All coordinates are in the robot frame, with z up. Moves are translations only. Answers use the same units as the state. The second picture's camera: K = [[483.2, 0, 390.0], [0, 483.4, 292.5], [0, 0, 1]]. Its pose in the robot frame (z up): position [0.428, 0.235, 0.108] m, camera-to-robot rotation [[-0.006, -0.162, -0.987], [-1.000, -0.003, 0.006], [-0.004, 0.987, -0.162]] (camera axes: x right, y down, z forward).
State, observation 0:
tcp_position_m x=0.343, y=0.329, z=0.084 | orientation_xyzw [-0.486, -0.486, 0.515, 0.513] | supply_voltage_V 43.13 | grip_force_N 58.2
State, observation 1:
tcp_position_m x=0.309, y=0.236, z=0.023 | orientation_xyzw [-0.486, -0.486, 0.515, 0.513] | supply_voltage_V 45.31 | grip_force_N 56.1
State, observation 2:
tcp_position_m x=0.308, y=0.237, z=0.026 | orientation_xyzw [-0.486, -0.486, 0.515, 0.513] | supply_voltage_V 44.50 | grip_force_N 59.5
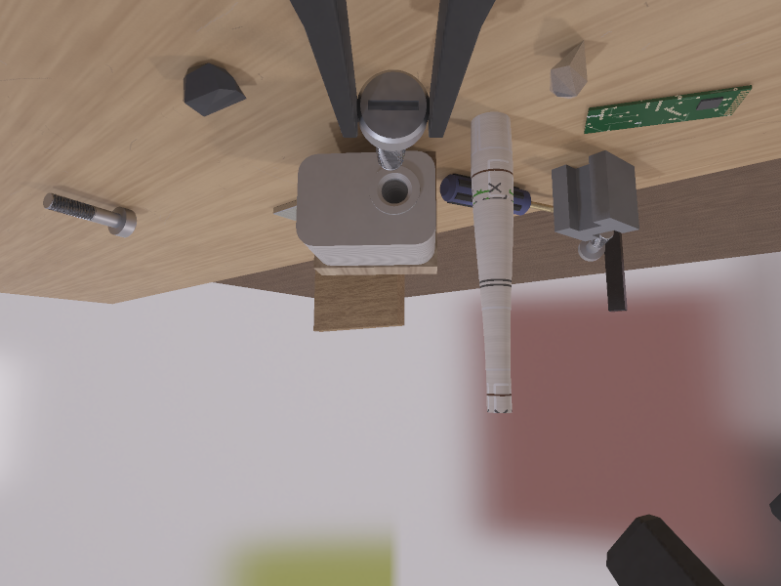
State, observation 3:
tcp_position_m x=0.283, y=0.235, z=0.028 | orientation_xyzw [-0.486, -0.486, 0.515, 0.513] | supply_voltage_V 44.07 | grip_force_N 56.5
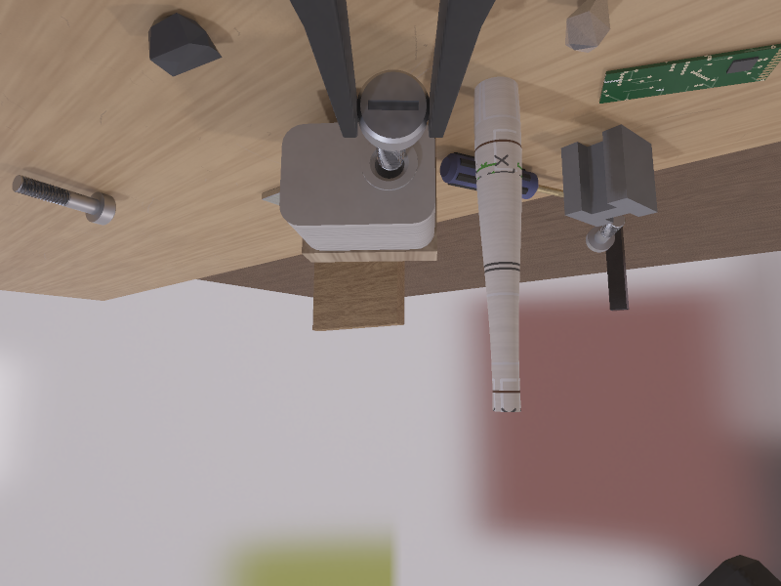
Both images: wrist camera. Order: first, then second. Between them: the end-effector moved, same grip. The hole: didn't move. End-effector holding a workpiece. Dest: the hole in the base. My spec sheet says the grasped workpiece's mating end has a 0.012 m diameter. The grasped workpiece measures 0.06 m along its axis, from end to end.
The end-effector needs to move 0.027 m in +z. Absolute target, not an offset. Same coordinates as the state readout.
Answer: x=0.283, y=0.235, z=0.055

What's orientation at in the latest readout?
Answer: [-0.486, -0.486, 0.515, 0.513]
